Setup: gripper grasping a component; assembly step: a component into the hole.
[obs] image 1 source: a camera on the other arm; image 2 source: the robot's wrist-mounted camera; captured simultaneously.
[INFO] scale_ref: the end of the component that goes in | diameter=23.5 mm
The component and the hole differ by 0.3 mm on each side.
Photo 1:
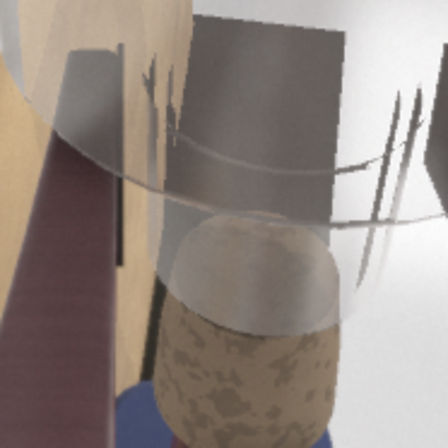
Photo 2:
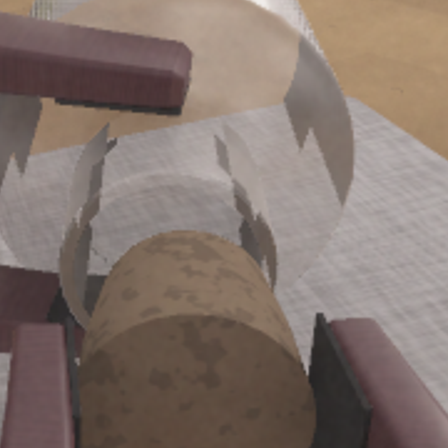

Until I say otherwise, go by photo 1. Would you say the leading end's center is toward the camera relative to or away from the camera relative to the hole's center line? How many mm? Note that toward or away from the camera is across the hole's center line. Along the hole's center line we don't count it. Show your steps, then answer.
Photo 1: leading end at (256, 270), hole at (264, 239)
Photo 2: leading end at (184, 306), hole at (166, 272)
Let g be the gap along the axis, d the offset away from photo 1's camera, and s the offset to the right in photo 1
s ≈ -0.6 mm
In photo 1 it looks 4.0 mm out along the axis: 0.67 g - 0.74 d = 4.0
In photo 2 it looks 2.1 mm across the axis (right is positive): 1.0 d - 0.09 s = 2.1
Solving: g = 8.2 mm, d = 2.0 mm
So: away, 2.0 mm
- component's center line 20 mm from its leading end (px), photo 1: (245, 368)
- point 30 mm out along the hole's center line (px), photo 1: (246, 390)
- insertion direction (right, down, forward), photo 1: [0.00, -0.81, -0.59]
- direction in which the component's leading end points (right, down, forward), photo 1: [0.00, -0.81, -0.59]
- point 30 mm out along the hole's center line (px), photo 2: (170, 409)
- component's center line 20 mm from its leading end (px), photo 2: (189, 401)
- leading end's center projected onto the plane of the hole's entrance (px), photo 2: (183, 274)
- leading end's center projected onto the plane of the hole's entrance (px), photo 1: (261, 226)

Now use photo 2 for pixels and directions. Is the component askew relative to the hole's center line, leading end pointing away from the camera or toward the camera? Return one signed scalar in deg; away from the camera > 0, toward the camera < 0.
0
